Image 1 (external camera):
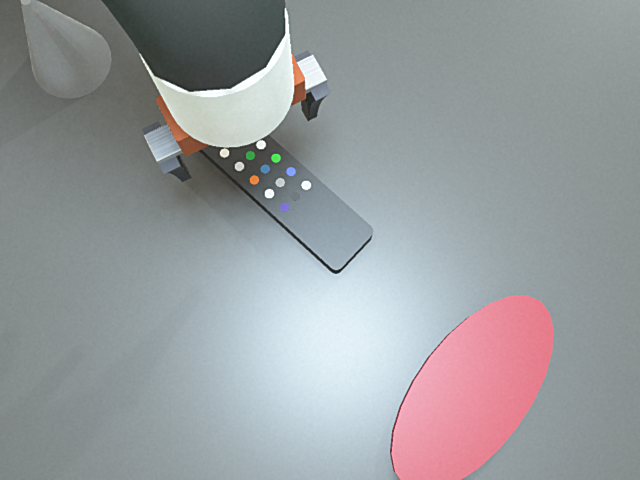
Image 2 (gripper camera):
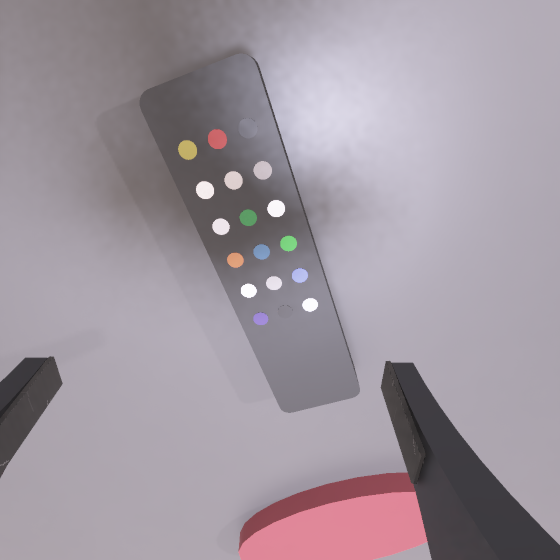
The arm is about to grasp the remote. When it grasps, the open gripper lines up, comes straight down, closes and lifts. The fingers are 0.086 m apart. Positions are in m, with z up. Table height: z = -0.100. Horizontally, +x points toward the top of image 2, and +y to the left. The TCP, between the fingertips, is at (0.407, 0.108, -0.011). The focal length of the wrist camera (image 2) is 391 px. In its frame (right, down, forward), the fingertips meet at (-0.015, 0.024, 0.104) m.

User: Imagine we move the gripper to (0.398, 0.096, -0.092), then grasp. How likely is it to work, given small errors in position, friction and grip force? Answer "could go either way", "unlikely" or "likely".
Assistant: likely

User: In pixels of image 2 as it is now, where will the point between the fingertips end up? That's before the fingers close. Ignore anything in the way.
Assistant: (272, 266)
